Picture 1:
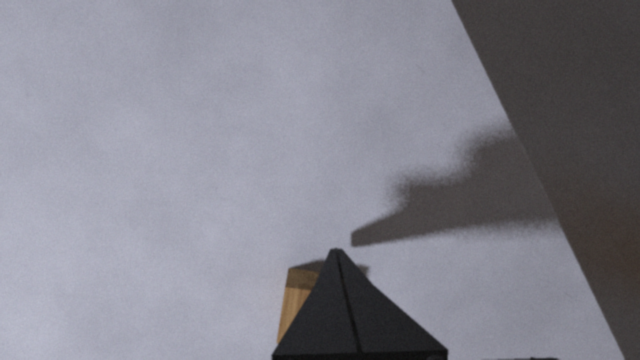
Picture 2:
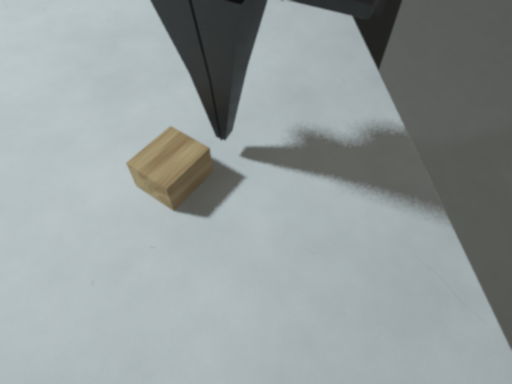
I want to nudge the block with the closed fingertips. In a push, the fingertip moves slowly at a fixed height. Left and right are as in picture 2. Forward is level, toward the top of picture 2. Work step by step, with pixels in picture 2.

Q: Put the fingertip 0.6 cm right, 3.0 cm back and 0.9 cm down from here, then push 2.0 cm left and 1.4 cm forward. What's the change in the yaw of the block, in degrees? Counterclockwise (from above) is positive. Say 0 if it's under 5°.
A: Center of mass: (172, 167)
Path: (233, 182) to (201, 163)
Looking along the push, its line passes 1.6 cm right of the center of mass.
Pushing on the right turns it counterclockwise.
Answer: 23
